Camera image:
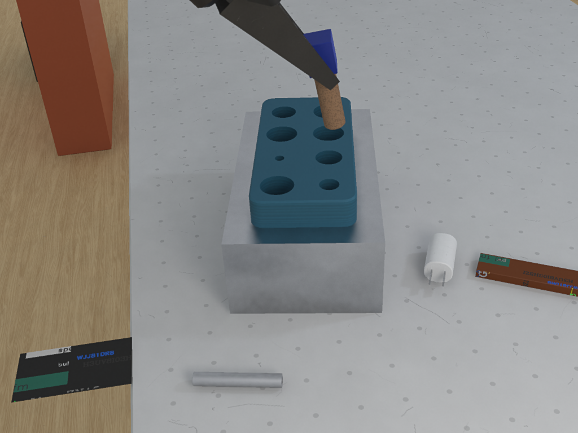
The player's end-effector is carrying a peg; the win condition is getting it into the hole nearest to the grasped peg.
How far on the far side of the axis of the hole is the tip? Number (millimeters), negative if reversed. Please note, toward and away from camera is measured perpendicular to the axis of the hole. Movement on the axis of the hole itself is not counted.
-8.0
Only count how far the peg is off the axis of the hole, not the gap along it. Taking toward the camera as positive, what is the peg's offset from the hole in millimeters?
8.0 mm
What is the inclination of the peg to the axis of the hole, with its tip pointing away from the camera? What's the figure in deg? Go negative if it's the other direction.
5
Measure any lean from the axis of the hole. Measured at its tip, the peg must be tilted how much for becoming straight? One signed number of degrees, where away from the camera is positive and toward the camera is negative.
-5°
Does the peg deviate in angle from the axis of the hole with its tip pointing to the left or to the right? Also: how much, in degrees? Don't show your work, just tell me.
10° right
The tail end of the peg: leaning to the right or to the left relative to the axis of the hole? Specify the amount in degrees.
10° left
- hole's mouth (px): (329, 184)
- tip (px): (335, 124)
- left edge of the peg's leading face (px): (325, 125)
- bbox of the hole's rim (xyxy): [319, 178, 339, 190]
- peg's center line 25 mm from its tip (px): (329, 99)
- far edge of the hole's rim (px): (329, 178)
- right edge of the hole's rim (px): (339, 184)
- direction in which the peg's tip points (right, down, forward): [0.21, 0.74, 0.64]
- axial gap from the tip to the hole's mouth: 65.9 mm
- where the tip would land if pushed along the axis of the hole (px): (335, 189)
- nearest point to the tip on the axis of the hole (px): (328, 119)
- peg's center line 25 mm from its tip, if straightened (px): (334, 97)
